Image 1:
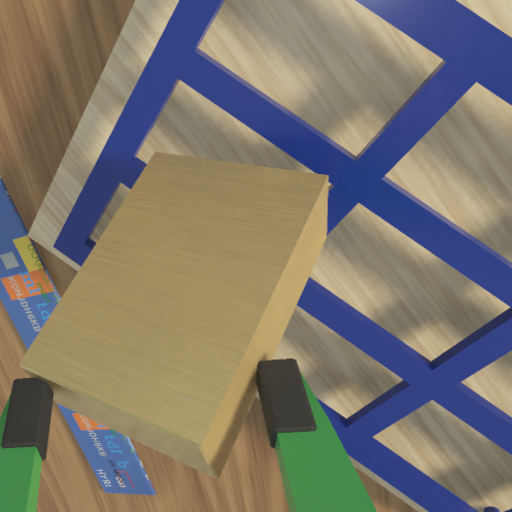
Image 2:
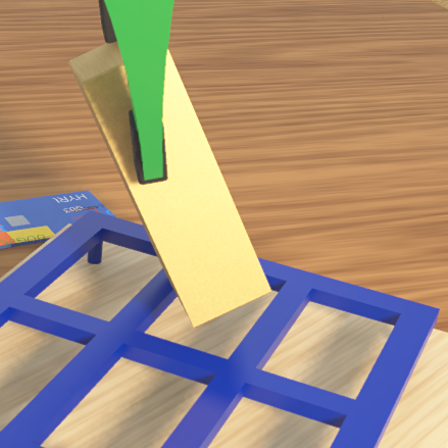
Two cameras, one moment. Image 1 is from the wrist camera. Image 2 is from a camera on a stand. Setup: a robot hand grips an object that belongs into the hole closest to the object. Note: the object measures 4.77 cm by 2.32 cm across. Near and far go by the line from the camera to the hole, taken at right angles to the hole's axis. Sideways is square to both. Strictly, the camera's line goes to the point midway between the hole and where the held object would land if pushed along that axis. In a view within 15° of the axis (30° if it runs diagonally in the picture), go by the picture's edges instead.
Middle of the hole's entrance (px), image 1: (225, 172)
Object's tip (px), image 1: (239, 192)
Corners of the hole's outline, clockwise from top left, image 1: (177, 78), (333, 185), (269, 256), (131, 160)
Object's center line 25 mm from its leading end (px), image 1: (202, 261)
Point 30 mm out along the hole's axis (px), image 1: (201, 210)
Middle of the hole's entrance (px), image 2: (214, 304)
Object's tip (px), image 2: (216, 284)
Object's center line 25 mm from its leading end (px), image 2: (182, 209)
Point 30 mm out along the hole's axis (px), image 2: (227, 214)
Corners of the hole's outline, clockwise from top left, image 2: (203, 257), (287, 280), (227, 359), (135, 329)
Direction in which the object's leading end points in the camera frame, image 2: [0.41, 0.85, 0.34]
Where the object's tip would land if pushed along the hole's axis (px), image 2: (212, 314)
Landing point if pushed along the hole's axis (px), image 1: (246, 180)
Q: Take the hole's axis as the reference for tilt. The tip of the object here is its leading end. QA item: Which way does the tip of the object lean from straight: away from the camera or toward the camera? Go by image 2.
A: The tip leans 5° toward the camera.
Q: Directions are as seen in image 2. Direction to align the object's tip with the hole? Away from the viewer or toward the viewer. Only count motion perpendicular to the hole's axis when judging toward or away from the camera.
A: Away
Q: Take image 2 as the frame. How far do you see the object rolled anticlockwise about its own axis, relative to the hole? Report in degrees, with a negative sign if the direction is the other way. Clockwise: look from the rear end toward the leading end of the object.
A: +34
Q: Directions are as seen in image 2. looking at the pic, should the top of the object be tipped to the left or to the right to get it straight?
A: right
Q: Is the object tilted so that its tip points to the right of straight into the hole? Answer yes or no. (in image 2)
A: yes
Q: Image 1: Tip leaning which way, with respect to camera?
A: Toward the camera.
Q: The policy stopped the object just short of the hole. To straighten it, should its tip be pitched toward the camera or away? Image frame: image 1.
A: Its tip should be pitched away from the camera.
